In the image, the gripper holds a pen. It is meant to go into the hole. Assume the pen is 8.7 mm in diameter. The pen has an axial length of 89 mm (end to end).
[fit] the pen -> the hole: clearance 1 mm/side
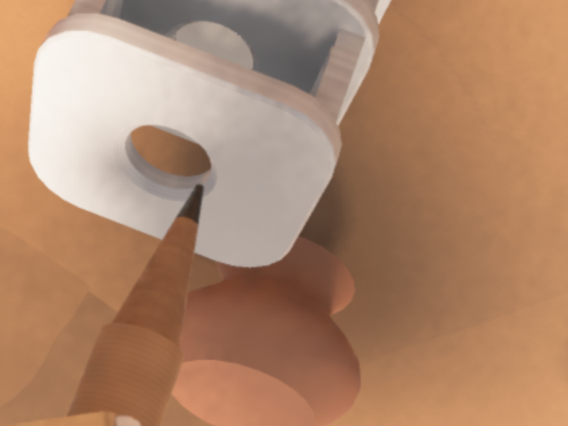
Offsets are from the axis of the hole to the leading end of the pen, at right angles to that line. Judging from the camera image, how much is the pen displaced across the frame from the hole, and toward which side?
4.5 mm toward the right

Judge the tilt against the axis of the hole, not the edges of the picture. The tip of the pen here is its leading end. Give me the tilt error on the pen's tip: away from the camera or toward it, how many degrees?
Toward the camera, 5.5°

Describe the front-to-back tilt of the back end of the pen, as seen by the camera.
Leaning away from the camera

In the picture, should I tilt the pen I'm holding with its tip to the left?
No

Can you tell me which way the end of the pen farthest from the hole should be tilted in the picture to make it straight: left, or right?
Left

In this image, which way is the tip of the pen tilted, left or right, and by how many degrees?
Left, 2.0 degrees

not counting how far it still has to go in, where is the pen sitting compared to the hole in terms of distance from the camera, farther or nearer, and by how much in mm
nearer, 10.6 mm
